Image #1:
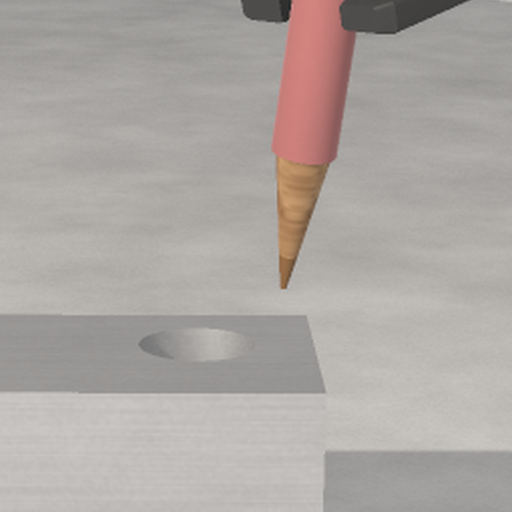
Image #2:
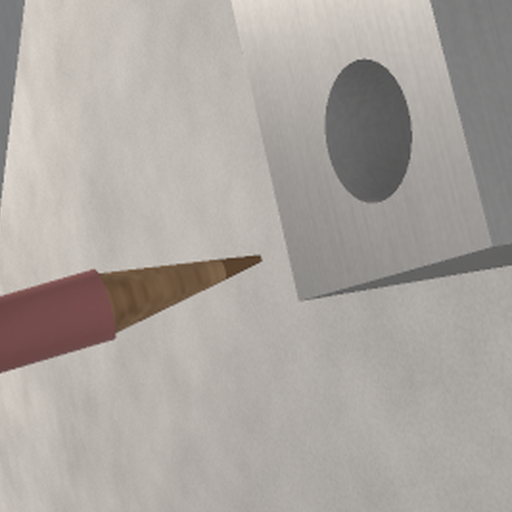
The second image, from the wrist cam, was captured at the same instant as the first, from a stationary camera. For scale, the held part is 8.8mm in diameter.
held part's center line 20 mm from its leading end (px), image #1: [303, 152]
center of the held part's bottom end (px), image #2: [260, 258]
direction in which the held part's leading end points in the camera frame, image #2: [0.96, -0.27, 0.08]
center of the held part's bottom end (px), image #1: [283, 287]
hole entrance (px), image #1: [197, 344]
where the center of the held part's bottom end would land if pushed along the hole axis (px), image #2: [340, 245]
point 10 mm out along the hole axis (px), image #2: [289, 141]
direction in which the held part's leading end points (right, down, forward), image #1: [-0.12, 0.87, 0.49]
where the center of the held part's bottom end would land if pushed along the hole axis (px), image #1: [281, 365]

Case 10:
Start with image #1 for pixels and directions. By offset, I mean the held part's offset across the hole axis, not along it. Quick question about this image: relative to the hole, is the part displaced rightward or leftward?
It's displaced rightward.

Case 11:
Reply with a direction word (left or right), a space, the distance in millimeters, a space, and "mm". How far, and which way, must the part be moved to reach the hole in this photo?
left 12.0 mm
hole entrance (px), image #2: [365, 131]

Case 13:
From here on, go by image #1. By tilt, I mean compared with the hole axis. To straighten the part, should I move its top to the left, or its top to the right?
Top to the left

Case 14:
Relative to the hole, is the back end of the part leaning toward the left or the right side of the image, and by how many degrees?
Toward the right side, 6.5 degrees

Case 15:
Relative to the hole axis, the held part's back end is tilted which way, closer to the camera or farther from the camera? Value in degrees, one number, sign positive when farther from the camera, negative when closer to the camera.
-10.5
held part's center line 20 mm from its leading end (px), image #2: [105, 303]
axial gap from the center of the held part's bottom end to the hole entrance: 11.1 mm

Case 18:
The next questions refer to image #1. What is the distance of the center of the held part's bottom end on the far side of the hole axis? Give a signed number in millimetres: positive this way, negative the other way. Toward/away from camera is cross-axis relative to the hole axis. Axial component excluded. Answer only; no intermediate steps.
-9.8
